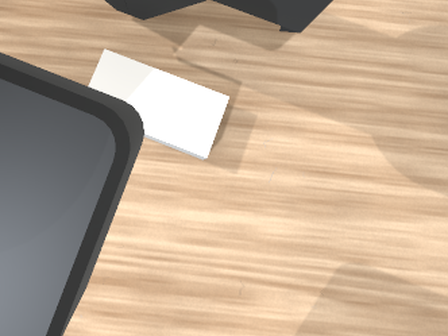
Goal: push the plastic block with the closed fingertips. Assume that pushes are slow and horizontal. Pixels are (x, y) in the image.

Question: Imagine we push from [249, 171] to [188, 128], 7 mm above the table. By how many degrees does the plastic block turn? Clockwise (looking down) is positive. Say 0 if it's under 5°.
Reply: 0
